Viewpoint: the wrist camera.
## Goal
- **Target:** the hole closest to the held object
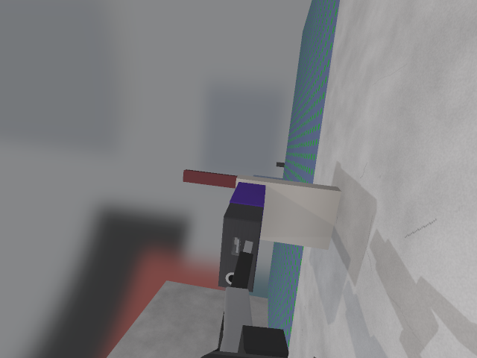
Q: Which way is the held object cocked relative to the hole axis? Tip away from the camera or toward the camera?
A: Toward
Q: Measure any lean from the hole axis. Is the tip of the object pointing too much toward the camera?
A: Yes
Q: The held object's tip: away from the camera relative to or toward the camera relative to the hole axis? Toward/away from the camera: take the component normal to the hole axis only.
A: Toward
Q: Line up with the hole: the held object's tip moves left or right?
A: Left
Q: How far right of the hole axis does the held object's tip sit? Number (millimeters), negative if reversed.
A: 7.4
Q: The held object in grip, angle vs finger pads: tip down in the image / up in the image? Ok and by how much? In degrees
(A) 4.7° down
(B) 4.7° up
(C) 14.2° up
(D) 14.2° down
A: C
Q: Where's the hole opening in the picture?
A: (236, 246)
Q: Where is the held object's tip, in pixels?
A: (248, 248)
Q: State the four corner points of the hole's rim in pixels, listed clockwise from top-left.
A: (232, 237), (240, 238), (239, 255), (231, 254)
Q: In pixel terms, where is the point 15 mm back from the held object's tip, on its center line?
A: (243, 268)
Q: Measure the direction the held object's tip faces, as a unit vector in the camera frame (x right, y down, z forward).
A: [0.19, -0.45, 0.87]
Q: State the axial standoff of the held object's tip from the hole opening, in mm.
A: 4.5 mm
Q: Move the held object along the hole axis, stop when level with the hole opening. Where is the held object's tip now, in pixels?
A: (248, 244)
